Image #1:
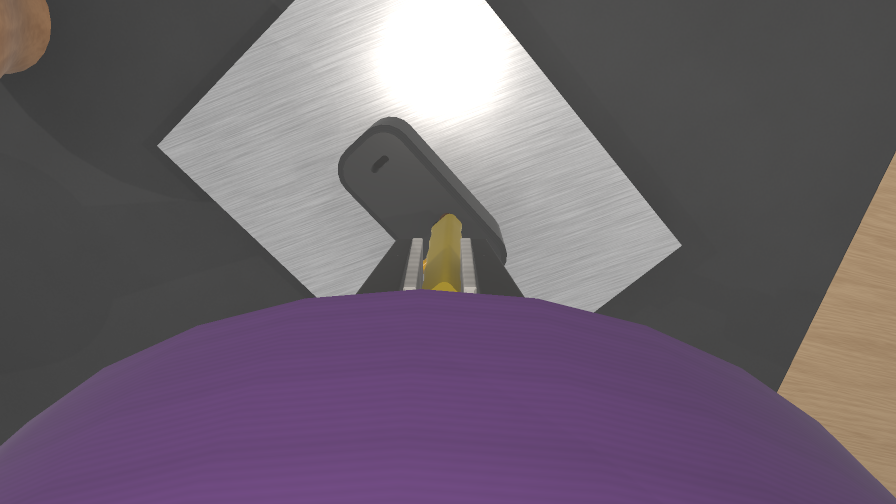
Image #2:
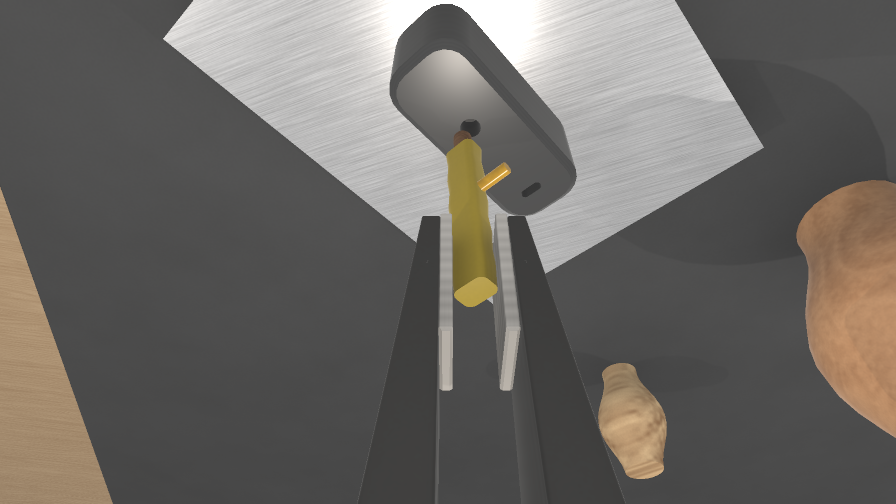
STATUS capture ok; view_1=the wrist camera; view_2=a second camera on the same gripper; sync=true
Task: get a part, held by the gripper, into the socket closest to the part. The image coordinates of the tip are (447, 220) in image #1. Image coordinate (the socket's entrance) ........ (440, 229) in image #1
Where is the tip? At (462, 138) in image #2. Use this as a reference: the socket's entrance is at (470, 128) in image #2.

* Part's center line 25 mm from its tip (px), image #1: (444, 248)
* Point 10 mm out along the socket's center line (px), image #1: (440, 239)
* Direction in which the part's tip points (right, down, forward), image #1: [0.03, -0.34, 0.94]
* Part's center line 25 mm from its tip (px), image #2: (467, 194)
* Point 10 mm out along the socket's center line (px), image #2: (471, 149)
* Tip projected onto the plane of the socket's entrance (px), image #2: (462, 137)
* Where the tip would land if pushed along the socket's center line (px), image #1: (447, 220)
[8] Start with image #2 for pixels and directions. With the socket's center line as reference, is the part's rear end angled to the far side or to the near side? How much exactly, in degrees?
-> 1° to the near side
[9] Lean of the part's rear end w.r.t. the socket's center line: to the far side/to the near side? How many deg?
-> 1° to the near side
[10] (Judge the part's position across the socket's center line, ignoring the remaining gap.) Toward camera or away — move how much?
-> 2.7 mm toward the camera.
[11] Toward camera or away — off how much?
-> 2.7 mm away from the camera.
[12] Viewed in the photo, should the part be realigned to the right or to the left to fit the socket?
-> Right
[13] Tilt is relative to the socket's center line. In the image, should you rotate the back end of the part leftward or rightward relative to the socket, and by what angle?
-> Leftward, 2°
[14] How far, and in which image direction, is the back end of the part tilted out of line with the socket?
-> 2° to the right
